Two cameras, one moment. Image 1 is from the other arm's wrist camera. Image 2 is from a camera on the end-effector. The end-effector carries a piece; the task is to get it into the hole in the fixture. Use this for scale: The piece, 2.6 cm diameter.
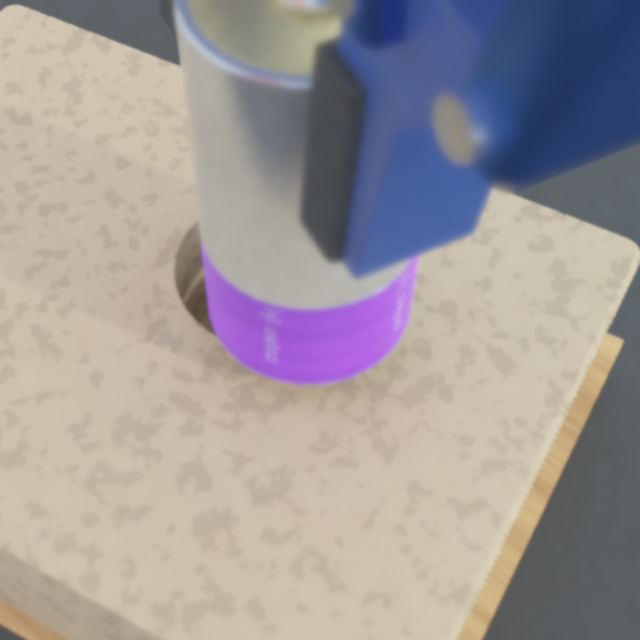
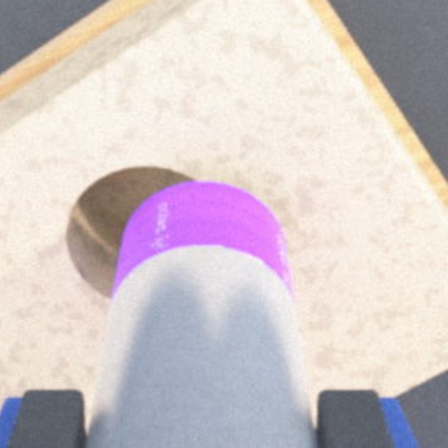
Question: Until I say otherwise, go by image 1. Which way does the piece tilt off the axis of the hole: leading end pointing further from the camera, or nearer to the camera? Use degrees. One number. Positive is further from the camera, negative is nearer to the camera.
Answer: 1

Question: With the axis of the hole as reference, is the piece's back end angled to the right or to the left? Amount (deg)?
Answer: Left, 2 deg

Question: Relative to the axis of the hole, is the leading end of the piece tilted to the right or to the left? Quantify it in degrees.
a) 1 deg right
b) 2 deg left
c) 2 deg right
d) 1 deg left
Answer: c

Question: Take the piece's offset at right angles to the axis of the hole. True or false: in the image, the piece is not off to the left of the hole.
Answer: True

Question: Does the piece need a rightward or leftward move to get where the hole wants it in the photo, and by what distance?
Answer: Leftward, 5.0 mm

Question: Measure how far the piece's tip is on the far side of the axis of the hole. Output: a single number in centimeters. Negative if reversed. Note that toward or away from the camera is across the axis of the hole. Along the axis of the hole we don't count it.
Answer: -0.79

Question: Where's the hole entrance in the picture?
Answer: (272, 268)

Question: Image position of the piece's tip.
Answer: (308, 299)

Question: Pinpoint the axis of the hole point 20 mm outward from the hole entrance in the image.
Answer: (275, 166)

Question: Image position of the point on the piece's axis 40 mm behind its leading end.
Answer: (313, 64)

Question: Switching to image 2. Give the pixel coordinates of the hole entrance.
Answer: (147, 239)

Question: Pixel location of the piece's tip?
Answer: (203, 251)

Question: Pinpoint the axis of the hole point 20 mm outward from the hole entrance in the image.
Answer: (136, 321)

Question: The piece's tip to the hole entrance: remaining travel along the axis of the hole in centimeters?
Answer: 0.39 cm

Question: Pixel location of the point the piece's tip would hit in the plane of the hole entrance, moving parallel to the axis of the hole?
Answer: (203, 237)

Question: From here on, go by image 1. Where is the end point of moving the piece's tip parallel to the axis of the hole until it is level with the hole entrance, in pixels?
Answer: (307, 317)

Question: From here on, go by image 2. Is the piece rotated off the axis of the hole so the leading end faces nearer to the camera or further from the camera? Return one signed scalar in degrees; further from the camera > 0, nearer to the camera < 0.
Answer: -2

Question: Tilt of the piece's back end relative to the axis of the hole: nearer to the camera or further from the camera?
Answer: Further
